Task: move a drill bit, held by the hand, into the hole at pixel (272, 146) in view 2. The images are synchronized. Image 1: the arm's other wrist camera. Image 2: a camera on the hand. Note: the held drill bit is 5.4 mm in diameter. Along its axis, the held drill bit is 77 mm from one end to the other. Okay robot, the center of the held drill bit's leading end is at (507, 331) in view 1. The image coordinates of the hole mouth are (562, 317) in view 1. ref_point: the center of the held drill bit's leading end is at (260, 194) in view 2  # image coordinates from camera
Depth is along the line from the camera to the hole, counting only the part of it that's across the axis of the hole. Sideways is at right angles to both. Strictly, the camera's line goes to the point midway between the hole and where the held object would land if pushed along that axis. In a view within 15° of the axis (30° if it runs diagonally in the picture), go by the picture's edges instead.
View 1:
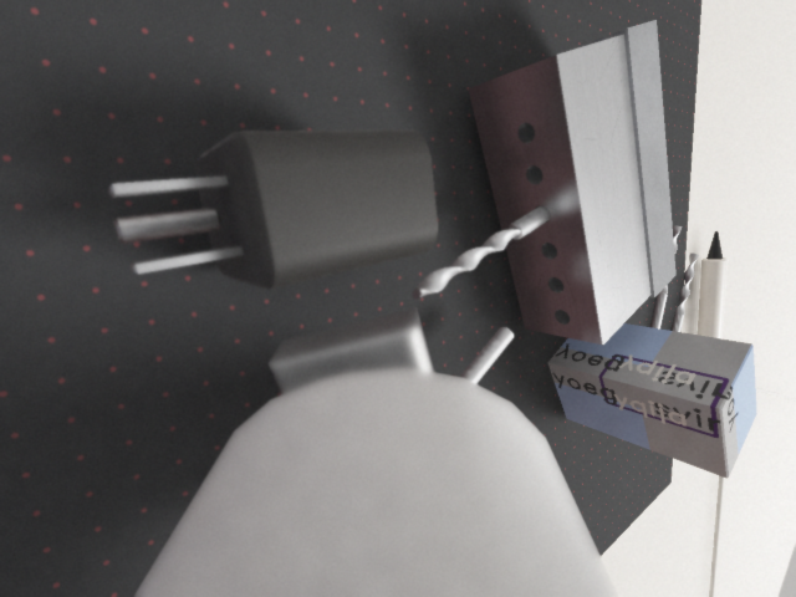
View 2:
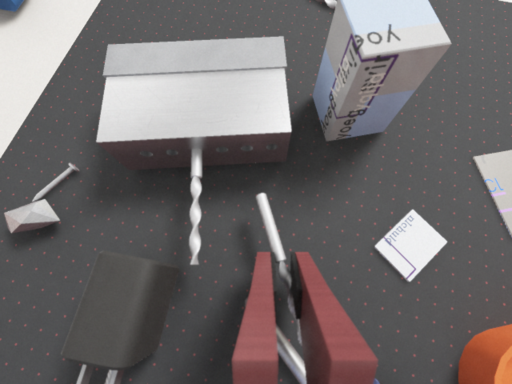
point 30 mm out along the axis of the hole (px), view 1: (512, 361)
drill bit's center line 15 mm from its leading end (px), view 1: (481, 363)
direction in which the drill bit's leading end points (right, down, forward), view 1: [0.65, -0.65, 0.41]
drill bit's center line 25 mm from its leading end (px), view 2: (274, 241)
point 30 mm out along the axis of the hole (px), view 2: (276, 201)
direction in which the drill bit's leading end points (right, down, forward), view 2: [-0.28, -0.91, 0.31]
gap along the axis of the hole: 24.9 mm
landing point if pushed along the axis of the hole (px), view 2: (257, 151)
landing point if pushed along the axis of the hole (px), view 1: (548, 297)

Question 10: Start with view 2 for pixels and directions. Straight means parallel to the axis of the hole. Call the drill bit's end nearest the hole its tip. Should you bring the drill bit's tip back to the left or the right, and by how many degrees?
The right, 13°

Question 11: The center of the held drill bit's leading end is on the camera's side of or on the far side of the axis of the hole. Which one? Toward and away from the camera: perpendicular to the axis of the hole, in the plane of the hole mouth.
far side

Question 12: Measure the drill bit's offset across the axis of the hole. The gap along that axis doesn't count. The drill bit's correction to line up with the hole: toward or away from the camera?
Toward

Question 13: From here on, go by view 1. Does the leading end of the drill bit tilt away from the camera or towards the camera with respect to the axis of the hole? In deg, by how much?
9° towards

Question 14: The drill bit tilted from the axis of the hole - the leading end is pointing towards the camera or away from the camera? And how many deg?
9° towards
